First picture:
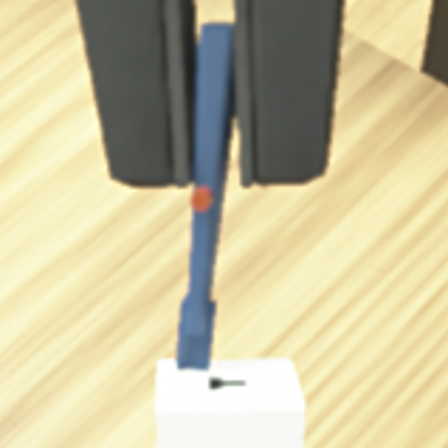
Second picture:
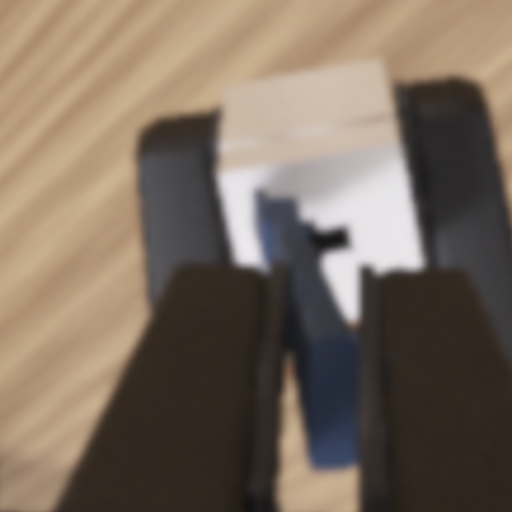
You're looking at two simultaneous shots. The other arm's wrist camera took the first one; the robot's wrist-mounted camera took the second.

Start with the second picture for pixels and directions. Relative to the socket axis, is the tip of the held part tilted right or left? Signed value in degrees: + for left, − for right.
6

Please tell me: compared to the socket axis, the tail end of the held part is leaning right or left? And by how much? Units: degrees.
Right, 6°

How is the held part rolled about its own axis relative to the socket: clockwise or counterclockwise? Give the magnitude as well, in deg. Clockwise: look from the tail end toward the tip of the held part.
Unclear from this view: somewhere between 30° clockwise and 2° clockwise. A closer look or another angle would help.

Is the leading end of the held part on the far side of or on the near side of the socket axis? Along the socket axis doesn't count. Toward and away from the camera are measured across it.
Near side

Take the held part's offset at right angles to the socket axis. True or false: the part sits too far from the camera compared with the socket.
False

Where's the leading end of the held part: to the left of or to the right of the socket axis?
Left

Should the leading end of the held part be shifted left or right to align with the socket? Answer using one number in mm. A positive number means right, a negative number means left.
4
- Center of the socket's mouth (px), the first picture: [227, 383]
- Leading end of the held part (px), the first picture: [193, 368]
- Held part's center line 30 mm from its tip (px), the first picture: [220, 70]
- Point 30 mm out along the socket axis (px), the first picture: [227, 75]
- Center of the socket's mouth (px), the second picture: [325, 241]
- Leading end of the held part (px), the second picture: [274, 206]
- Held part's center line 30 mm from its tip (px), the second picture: [325, 376]
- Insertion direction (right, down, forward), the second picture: [-0.07, -0.45, 0.89]
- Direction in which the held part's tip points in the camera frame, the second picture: [-0.17, -0.44, 0.88]
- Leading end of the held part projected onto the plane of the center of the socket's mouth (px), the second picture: [274, 205]
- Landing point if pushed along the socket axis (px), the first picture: [193, 371]

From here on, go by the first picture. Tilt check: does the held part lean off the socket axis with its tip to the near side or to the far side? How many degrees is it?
Far side, 1°
